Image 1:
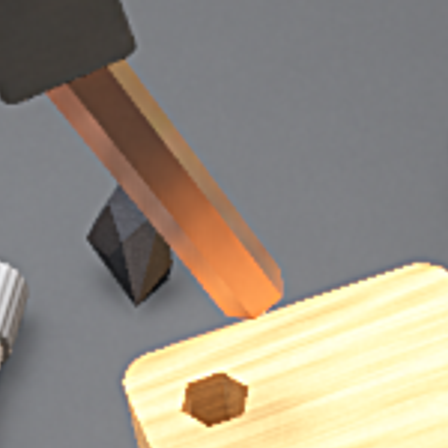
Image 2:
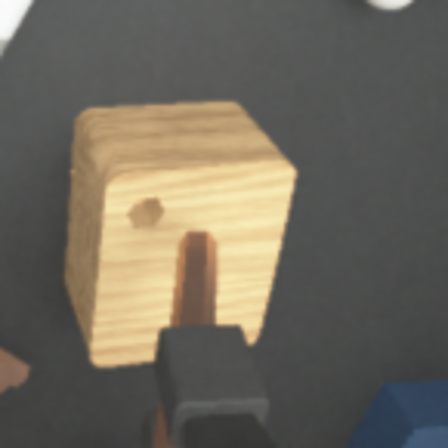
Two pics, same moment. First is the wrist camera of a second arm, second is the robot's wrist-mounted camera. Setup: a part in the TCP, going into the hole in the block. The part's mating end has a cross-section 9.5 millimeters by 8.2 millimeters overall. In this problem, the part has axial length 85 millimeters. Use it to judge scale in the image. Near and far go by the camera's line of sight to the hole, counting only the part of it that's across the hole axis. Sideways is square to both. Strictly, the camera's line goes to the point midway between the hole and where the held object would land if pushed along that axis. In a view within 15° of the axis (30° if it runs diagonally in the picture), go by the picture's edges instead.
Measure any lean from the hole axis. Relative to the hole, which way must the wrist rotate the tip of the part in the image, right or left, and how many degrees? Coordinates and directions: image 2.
Left, 16.2 degrees

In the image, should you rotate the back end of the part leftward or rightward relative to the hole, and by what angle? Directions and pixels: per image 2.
Rightward, 16.2°

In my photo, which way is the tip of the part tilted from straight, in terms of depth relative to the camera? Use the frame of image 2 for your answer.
Away from the camera

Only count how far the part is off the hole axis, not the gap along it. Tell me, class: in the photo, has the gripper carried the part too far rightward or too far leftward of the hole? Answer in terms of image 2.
It has carried it too far rightward.

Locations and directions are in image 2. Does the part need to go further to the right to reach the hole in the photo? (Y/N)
N

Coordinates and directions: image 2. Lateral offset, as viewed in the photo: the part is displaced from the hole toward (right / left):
Right

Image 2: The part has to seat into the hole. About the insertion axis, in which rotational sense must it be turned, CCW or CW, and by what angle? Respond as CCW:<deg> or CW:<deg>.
CW:8.9

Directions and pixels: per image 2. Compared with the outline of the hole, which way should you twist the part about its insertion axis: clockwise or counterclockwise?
Twist it clockwise.
